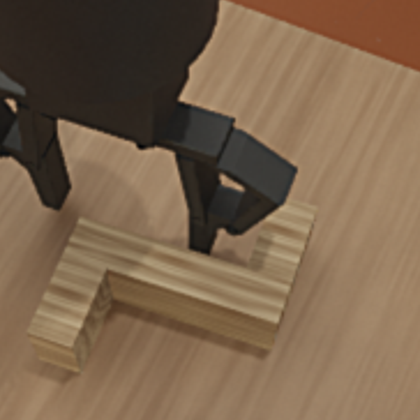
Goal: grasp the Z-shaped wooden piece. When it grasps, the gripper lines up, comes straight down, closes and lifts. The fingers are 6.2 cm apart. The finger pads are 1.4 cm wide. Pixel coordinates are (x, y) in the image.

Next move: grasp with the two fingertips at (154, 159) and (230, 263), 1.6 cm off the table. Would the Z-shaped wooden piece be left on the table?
Yes.
